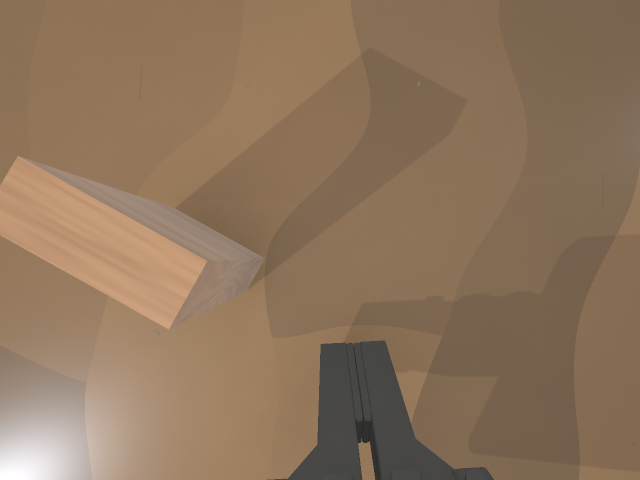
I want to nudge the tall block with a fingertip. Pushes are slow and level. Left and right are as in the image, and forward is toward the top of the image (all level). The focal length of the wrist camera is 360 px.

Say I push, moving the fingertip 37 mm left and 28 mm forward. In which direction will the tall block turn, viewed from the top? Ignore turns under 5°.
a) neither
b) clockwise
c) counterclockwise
a
